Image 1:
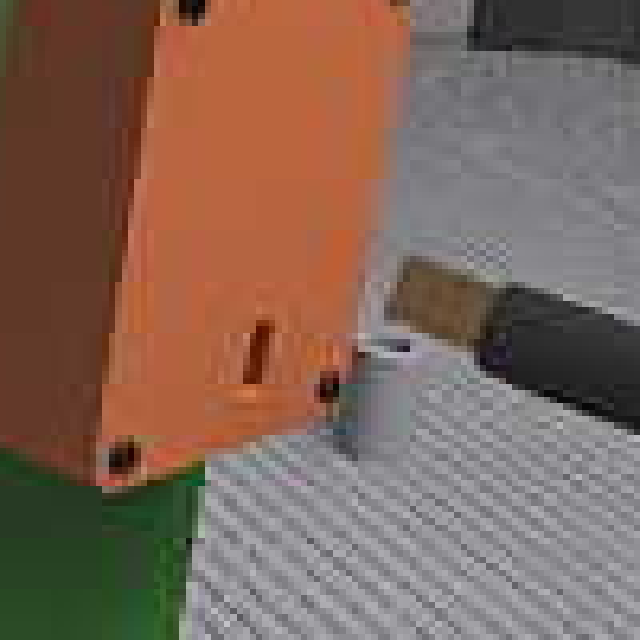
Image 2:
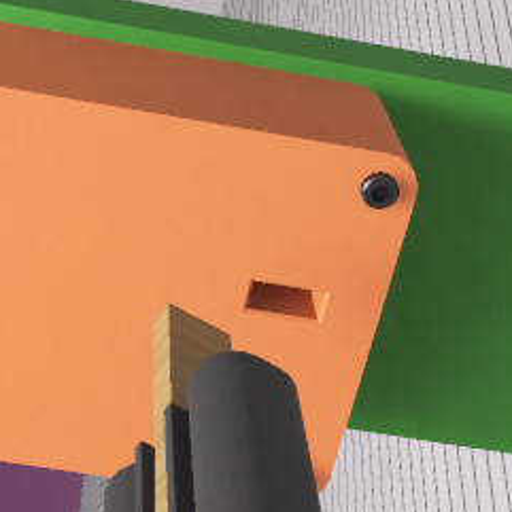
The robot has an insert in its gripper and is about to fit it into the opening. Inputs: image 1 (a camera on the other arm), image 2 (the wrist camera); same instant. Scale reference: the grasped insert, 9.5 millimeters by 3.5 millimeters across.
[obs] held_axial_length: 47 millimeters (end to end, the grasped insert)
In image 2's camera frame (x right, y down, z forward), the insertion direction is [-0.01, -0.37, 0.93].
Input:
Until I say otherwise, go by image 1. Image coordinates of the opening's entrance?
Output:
(258,358)

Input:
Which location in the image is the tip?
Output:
(398,287)

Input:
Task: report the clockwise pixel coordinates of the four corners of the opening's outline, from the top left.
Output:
(254,326), (274,320), (262,389), (243,395)

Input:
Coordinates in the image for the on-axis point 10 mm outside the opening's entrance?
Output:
(314,380)

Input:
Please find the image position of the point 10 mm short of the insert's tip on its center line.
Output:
(456,309)

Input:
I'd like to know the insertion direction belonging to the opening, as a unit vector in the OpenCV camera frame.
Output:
[-0.77, -0.31, 0.56]

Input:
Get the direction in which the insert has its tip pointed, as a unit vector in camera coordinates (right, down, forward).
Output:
[-0.73, -0.32, 0.61]

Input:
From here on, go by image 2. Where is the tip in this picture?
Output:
(192,324)

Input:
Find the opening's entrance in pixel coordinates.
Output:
(286,302)

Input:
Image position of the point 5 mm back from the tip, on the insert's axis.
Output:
(193,348)

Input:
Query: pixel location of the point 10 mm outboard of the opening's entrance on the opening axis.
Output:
(294,341)

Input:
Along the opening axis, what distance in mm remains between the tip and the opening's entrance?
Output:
18 mm

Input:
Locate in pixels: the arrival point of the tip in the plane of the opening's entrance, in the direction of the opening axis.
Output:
(186,254)

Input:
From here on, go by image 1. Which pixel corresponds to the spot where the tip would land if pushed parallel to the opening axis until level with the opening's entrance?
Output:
(296,250)

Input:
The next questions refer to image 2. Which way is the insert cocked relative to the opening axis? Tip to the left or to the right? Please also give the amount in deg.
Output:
Right, 1 deg

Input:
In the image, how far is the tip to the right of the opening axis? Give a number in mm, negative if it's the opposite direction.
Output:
-13

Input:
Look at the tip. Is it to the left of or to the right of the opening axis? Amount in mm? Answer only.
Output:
Left, 13 mm

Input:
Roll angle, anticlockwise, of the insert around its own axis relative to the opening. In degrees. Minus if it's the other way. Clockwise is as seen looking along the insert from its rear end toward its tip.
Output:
-21

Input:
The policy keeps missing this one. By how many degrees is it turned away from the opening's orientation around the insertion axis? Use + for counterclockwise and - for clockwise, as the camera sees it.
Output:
-21°

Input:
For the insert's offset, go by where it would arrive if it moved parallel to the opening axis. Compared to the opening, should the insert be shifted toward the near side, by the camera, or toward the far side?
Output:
Toward the far side, 10 mm.

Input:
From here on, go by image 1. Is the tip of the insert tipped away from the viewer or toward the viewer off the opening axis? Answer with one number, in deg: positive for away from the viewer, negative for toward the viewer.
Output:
3

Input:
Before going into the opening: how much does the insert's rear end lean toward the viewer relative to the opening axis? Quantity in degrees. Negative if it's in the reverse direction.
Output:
3
